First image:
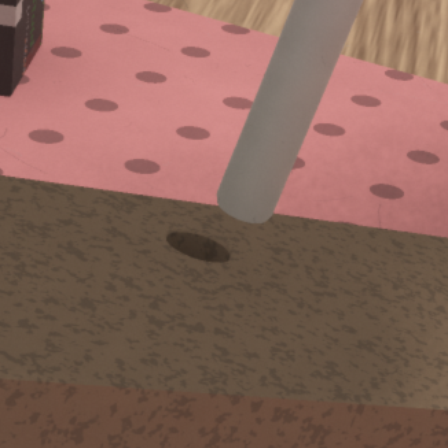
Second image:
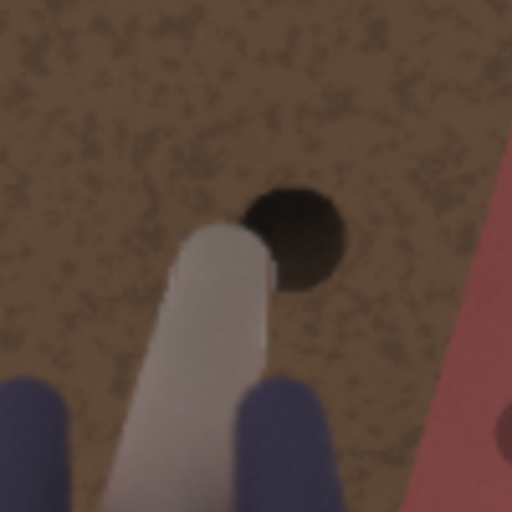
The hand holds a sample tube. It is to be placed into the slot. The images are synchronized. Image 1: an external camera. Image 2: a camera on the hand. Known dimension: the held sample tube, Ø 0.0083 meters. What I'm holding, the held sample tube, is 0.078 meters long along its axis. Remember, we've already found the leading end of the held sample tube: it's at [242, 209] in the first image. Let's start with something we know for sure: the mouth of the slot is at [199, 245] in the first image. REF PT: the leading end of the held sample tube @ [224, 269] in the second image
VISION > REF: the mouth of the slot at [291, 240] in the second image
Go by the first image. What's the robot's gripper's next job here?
Tilt the sample tube's rear end 3° left and 4° away from the camera, pivoting on its leading end. Move the sample tube 4.1 mm left and 4.6 mm away from the camera. Then guide it straight in.
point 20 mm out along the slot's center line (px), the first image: [241, 118]
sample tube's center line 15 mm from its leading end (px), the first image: [281, 115]
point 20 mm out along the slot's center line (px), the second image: [308, 310]
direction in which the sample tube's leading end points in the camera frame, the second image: [0.09, -0.18, 0.98]
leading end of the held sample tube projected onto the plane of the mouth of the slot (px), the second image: [221, 239]
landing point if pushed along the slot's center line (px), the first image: [222, 266]

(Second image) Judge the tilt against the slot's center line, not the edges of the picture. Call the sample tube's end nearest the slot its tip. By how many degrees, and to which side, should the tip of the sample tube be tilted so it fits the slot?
5° to the left

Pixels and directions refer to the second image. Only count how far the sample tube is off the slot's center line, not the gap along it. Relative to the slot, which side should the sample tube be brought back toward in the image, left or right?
Right

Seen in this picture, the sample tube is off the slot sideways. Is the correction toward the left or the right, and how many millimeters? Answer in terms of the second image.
Toward the right, 6.0 mm
